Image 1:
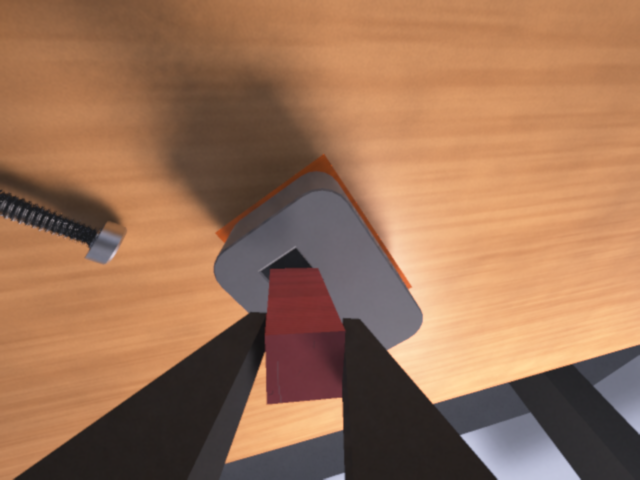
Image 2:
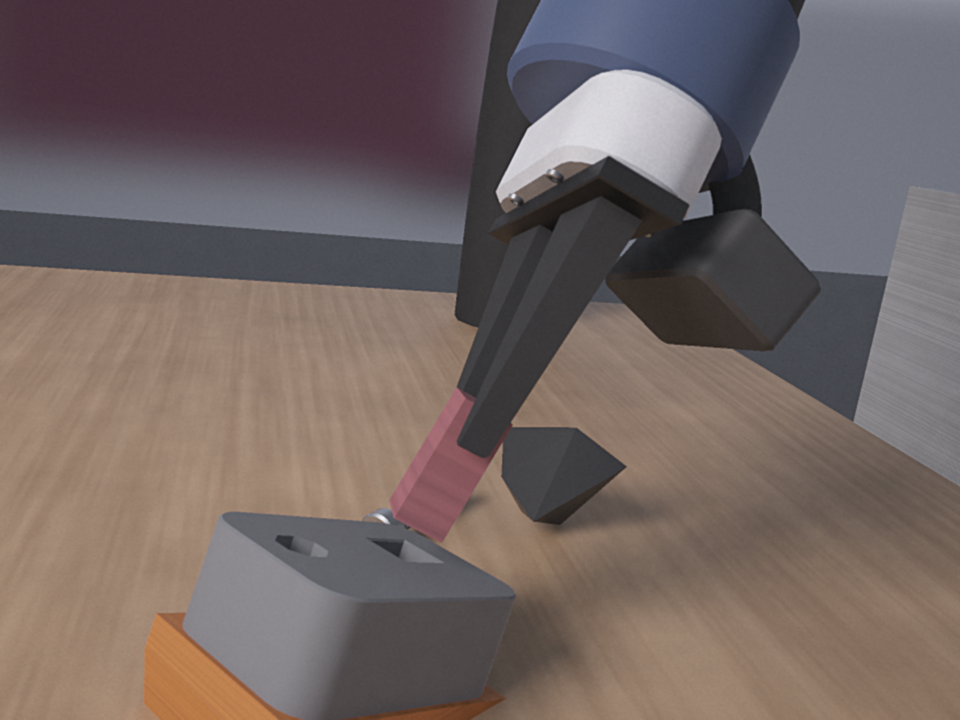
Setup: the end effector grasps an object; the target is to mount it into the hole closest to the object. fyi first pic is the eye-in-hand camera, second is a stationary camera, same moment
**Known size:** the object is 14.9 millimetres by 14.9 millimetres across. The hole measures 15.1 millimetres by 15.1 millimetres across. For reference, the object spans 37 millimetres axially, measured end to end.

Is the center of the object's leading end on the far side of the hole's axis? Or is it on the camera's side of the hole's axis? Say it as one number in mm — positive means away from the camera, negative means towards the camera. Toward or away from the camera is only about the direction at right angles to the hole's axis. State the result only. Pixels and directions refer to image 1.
0.3

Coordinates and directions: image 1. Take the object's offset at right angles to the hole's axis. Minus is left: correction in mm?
-1.2 mm

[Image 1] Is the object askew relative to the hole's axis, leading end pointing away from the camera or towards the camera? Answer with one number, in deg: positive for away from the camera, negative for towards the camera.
11

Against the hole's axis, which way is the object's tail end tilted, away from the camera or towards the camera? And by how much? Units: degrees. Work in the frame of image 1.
towards, 11°

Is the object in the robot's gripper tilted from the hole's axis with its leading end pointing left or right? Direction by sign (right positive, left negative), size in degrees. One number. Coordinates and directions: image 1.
-4

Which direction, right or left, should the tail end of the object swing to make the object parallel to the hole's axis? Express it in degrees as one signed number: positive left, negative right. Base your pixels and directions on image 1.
4
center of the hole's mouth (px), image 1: (291, 275)
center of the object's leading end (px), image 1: (294, 290)
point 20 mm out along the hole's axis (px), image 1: (289, 313)
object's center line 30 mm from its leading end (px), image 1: (302, 346)
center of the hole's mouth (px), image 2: (404, 550)
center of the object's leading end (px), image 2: (414, 521)
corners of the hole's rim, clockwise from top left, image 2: (367, 538), (404, 540), (441, 562), (405, 561)
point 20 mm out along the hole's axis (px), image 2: (428, 481)
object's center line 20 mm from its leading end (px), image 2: (452, 458)
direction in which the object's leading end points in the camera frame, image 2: [-0.51, 0.86, 0.05]
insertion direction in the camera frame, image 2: [-0.32, 0.95, 0.03]
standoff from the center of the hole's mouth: 8.7 mm
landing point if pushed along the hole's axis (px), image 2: (404, 551)
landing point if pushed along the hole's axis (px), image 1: (294, 276)
